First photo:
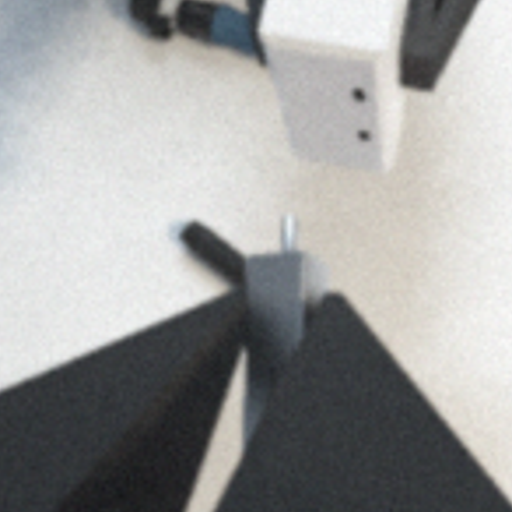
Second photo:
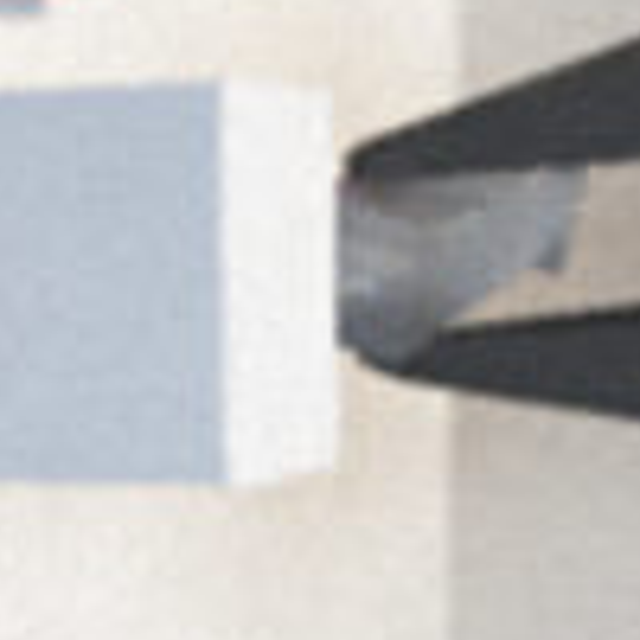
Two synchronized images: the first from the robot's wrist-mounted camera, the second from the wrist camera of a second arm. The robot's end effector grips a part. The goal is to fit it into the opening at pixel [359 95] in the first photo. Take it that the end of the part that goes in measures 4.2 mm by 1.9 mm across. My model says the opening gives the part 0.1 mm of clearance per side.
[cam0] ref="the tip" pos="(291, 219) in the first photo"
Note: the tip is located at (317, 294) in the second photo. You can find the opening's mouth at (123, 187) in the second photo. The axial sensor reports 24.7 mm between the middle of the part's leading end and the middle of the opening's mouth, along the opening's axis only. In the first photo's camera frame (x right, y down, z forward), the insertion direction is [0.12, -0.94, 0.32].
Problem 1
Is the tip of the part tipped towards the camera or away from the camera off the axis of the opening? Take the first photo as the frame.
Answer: towards

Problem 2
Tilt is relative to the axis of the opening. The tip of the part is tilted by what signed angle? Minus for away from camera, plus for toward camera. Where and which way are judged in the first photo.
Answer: +2°

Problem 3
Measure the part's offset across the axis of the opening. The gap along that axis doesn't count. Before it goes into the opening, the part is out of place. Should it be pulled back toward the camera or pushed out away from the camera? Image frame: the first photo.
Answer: Pushed out

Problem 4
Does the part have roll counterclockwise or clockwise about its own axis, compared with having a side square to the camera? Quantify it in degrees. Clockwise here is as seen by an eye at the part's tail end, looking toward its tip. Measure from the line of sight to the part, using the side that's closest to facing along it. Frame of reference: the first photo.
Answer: Can't tell exactly from this view: probably between 10° counterclockwise and 71° counterclockwise. A closer look or another angle would help.

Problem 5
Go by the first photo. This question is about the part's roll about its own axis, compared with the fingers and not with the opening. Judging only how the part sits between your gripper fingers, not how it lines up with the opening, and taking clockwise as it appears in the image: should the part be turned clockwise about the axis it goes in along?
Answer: Yes

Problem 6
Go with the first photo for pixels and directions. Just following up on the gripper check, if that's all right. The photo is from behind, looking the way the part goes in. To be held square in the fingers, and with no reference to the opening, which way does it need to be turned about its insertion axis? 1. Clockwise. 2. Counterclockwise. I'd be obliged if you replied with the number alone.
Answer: 1

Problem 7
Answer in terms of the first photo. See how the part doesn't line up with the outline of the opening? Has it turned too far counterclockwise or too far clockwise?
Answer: counterclockwise
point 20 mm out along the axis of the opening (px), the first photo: (338, 203)
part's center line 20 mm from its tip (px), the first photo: (287, 343)
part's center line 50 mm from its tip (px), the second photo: (501, 194)
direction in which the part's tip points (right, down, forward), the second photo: [-0.29, 0.15, -0.94]
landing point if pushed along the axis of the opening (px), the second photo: (156, 303)
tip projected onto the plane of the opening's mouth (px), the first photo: (319, 83)
